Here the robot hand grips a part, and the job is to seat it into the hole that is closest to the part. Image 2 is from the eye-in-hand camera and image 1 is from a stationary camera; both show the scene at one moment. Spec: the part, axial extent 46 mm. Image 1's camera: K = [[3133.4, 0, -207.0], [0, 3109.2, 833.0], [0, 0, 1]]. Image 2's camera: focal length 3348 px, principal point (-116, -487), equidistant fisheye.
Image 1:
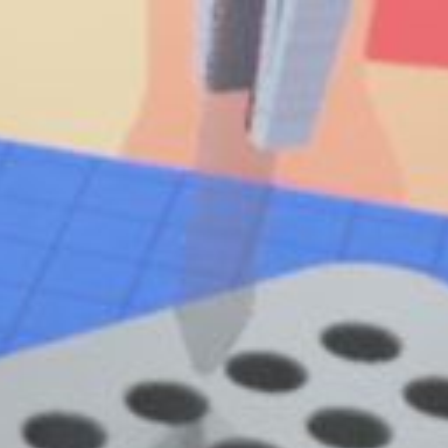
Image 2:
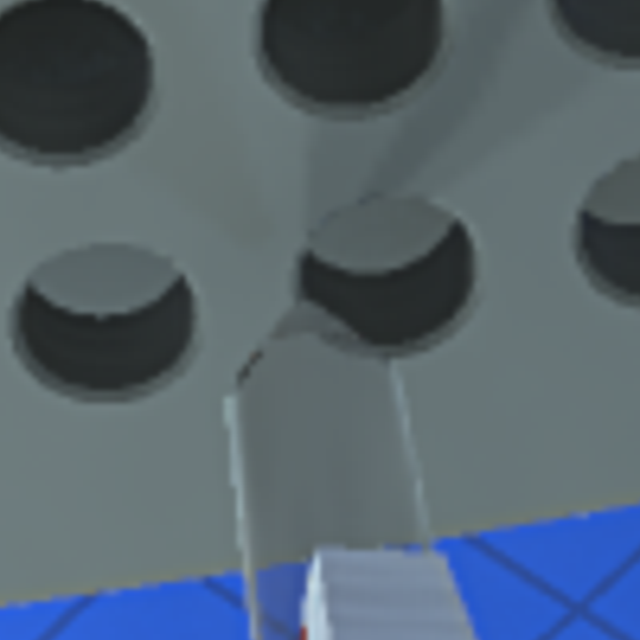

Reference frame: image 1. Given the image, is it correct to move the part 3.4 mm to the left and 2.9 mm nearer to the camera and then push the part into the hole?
Yes. It's already straight, so go ahead.
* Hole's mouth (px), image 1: (166, 402)
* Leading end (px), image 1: (203, 371)
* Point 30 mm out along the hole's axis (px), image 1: (202, 146)
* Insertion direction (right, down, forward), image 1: [-0.05, 0.78, 0.62]
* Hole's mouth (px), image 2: (390, 277)
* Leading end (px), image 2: (303, 319)
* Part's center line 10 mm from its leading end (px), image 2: (320, 438)
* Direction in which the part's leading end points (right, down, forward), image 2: [0.03, -0.33, 0.94]
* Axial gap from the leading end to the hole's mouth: 2.7 mm
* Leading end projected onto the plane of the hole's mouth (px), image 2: (298, 290)
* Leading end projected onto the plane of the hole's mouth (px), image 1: (200, 392)
